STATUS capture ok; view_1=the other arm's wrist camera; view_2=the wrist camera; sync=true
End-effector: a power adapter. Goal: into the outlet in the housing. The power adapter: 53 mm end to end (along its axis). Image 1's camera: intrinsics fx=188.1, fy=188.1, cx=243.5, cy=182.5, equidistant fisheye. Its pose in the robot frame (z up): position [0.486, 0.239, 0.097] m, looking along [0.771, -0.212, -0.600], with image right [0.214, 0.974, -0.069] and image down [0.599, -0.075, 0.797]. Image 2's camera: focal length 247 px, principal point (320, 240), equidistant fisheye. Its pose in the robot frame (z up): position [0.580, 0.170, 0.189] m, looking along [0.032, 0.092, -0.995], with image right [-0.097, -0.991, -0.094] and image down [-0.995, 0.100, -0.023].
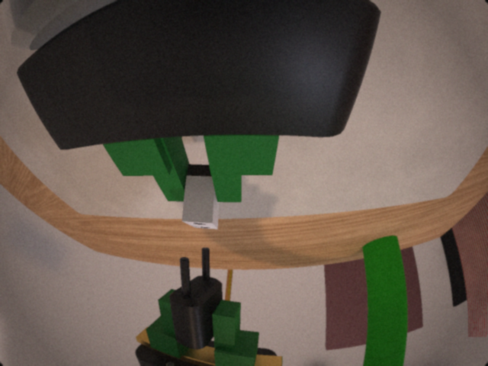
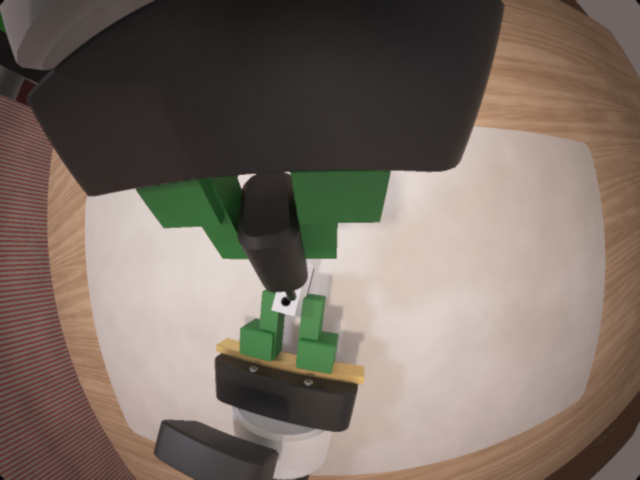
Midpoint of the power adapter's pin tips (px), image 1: (195, 252)
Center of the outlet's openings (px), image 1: (202, 225)
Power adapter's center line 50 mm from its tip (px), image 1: (200, 330)
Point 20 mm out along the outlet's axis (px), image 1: (200, 266)
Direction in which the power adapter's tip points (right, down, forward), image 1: [0.03, -1.00, 0.05]
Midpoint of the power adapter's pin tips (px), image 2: (290, 278)
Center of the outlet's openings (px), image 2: (290, 284)
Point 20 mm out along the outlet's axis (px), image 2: (281, 276)
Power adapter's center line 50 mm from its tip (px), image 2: (268, 206)
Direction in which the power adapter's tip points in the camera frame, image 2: [0.04, 0.58, 0.82]
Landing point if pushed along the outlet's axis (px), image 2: (295, 283)
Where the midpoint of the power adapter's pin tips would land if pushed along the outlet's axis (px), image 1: (197, 225)
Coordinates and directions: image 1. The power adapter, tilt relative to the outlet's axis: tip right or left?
Left
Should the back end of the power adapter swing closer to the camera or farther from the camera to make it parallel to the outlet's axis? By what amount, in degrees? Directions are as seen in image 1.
Closer, 15 deg
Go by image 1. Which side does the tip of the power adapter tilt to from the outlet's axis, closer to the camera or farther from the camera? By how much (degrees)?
Closer, 15 deg
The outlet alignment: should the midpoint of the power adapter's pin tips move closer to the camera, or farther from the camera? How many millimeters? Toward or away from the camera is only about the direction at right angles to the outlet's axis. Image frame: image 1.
Closer, 1.4 mm
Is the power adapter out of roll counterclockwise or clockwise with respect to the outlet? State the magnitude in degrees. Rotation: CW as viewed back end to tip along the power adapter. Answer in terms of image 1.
Counterclockwise, 22 deg
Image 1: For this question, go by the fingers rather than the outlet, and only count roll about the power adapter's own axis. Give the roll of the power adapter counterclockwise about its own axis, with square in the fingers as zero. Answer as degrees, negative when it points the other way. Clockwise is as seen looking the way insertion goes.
+9
